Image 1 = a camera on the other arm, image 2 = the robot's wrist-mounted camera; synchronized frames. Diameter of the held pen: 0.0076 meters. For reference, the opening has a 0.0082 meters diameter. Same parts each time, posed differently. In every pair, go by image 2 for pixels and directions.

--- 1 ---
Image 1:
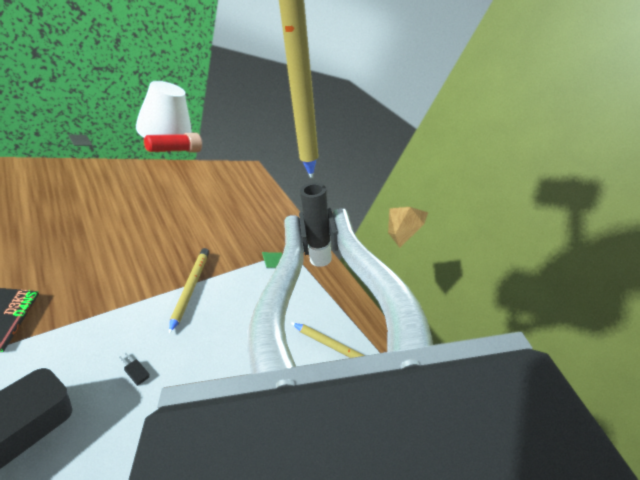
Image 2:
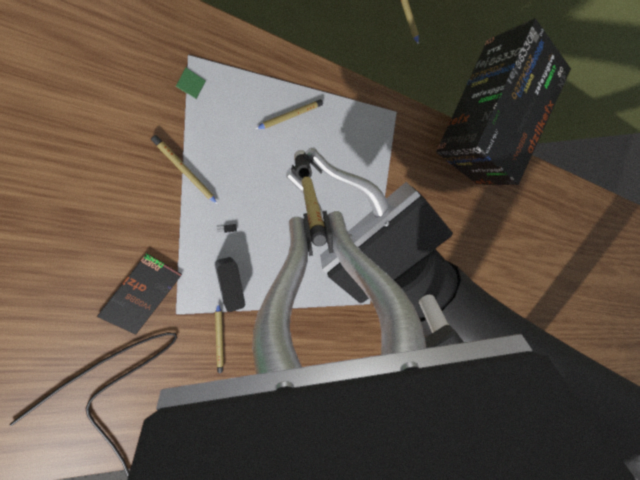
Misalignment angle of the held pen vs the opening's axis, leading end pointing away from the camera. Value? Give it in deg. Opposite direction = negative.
0
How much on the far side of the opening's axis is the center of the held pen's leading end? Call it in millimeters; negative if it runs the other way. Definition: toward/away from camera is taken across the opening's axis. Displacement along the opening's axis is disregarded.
1.3
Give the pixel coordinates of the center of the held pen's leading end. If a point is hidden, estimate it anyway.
[306, 177]
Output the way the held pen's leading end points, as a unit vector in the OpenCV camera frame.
[-0.10, -0.50, 0.86]

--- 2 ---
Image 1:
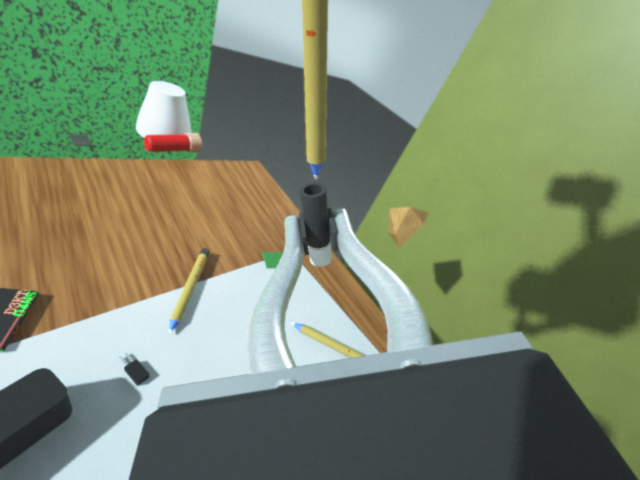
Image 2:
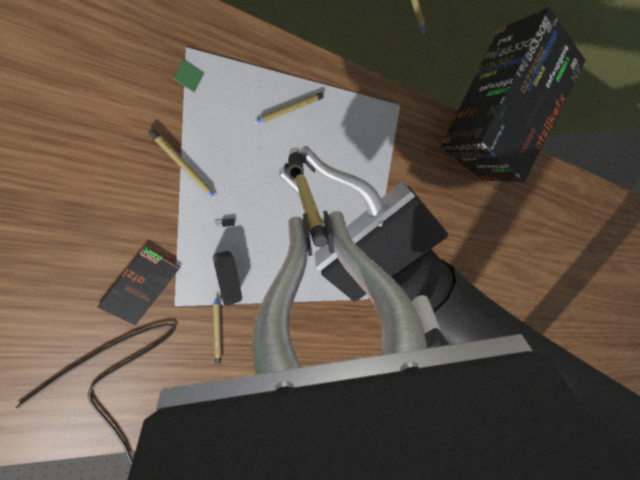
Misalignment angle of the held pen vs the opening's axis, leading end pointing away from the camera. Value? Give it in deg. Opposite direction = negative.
0
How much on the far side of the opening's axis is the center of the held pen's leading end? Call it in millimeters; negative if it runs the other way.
-0.3
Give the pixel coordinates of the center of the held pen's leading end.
[299, 175]
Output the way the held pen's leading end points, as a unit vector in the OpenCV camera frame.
[-0.16, -0.52, 0.84]
